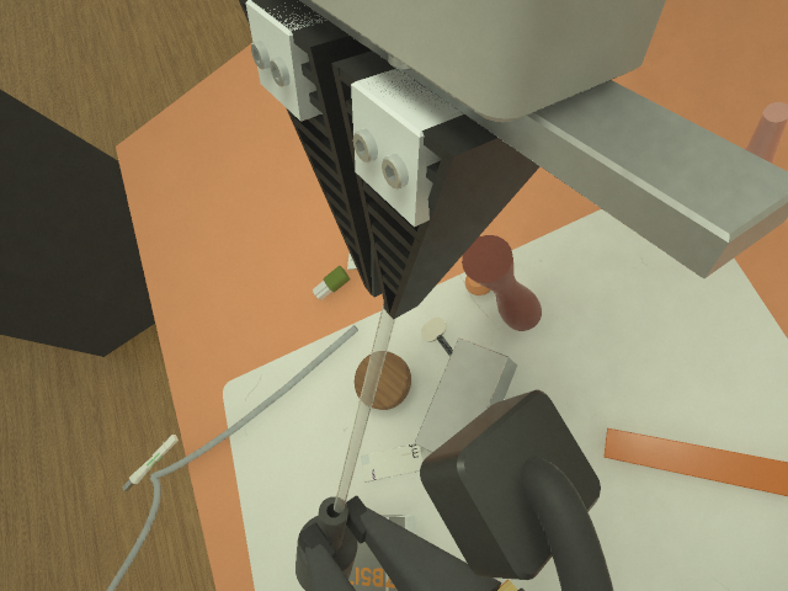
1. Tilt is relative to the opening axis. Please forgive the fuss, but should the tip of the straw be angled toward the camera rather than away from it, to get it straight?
No
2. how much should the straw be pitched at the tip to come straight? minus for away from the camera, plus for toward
-1.7°
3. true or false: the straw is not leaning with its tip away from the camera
true
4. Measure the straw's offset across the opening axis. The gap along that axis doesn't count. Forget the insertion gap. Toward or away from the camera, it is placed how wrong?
Too far away from the camera
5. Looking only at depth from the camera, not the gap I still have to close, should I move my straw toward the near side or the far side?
Toward the near side.
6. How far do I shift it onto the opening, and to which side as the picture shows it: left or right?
2 mm to the left
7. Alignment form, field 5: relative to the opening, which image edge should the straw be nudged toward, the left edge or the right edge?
Left edge
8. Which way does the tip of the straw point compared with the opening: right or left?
Left
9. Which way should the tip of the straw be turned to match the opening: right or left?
Right
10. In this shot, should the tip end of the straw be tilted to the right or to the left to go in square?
It should be tilted to the right.
